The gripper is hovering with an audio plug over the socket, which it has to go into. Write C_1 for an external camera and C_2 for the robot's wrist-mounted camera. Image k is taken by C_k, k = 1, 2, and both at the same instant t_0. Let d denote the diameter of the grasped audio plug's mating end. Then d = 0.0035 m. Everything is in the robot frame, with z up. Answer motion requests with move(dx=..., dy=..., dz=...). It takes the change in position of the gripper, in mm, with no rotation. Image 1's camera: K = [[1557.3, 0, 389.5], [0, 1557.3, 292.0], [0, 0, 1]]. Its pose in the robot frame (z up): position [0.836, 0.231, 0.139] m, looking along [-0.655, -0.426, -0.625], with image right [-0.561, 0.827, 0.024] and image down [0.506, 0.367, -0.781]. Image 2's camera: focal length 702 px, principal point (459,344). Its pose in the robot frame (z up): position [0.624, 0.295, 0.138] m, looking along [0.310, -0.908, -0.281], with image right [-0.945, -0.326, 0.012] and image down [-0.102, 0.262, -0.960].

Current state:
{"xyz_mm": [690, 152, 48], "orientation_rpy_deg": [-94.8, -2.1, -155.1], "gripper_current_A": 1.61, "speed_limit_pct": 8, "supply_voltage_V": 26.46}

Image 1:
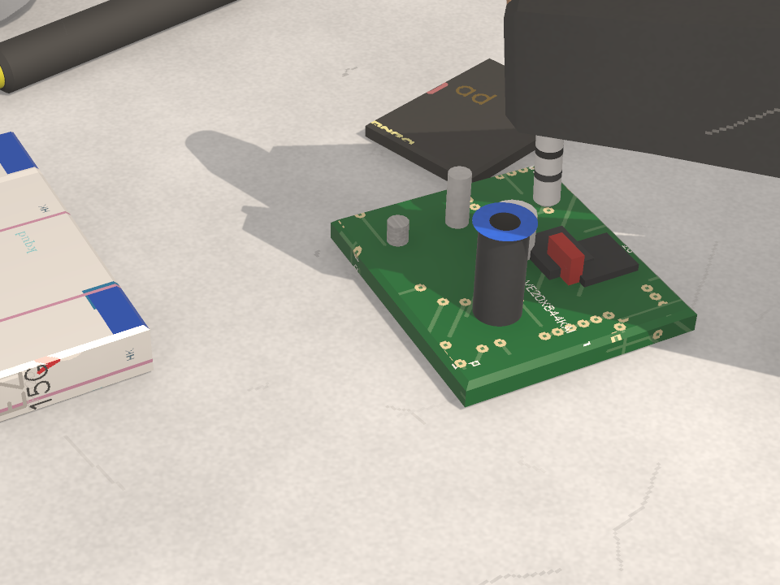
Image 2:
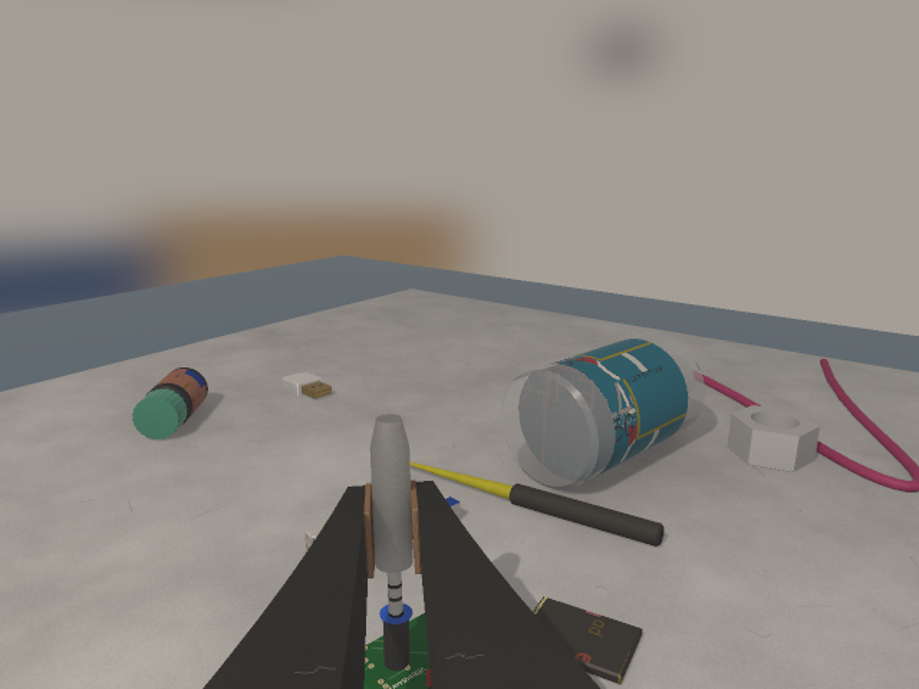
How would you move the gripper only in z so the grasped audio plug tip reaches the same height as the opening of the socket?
move(dx=0, dy=0, dz=-4)
